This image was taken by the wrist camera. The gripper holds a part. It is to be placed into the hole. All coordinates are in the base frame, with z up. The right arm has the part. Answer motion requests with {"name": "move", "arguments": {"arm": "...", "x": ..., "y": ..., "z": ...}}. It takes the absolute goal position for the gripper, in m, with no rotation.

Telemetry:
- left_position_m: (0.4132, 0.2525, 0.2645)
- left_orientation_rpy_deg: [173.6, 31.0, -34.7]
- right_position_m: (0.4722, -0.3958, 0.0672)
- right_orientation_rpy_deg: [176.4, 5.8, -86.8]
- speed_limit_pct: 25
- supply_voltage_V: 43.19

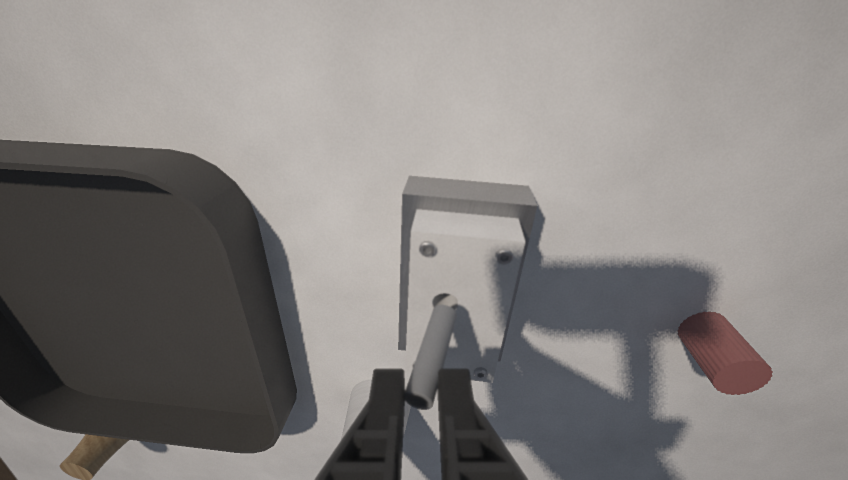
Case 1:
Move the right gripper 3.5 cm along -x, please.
{"name": "move", "arguments": {"arm": "right", "x": 0.4372, "y": -0.3958, "z": 0.0672}}

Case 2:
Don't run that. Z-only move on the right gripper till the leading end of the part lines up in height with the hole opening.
{"name": "move", "arguments": {"arm": "right", "x": 0.4722, "y": -0.3958, "z": 0.0586}}

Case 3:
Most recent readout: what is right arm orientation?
[176.4, 5.8, -86.8]
